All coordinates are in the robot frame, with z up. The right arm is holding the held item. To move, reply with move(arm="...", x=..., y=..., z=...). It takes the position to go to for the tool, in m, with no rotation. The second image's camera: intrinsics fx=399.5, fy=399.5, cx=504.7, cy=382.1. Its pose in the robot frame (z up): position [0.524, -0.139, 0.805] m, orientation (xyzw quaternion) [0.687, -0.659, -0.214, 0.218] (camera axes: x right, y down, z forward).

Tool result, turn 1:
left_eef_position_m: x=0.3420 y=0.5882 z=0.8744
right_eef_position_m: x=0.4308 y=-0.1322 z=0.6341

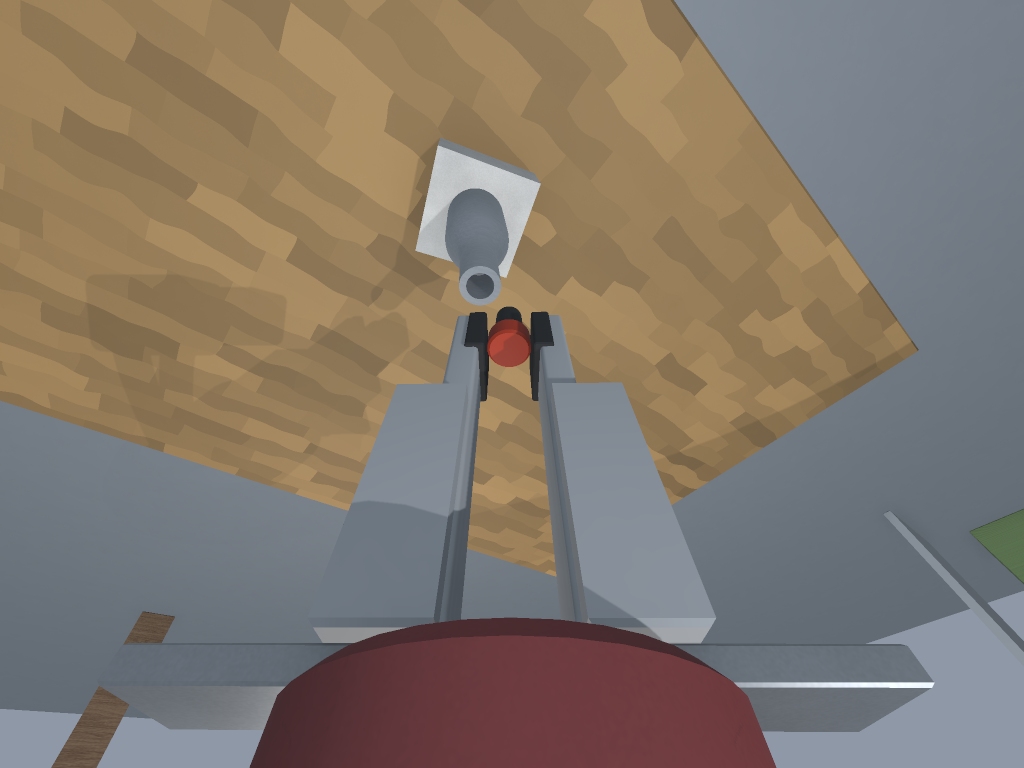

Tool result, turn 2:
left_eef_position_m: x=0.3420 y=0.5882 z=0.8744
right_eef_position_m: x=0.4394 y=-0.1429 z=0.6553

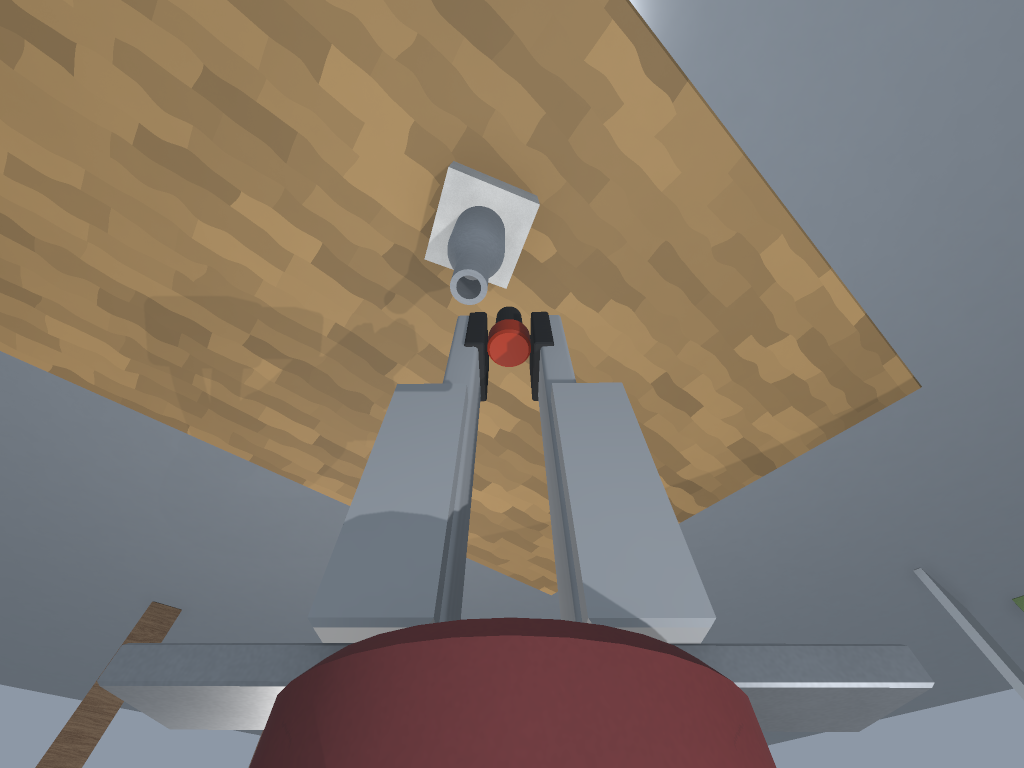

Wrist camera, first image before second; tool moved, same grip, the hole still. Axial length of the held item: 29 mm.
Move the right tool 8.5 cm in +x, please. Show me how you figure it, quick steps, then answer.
Now at x=0.4394 y=-0.1429 z=0.6553
Move by x=0.0850 y=0.0000 z=0.0000
x: 0.4394 + 0.0850 = 0.5244
y: -0.1429 + 0.0000 = -0.1429
z: 0.6553 + 0.0000 = 0.6553
=> move(arm="right", x=0.5244, y=-0.1429, z=0.6553)
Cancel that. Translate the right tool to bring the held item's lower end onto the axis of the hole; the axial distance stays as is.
move(arm="right", x=0.4383, y=-0.1211, z=0.6553)
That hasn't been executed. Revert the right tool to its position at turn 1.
move(arm="right", x=0.4308, y=-0.1322, z=0.6341)
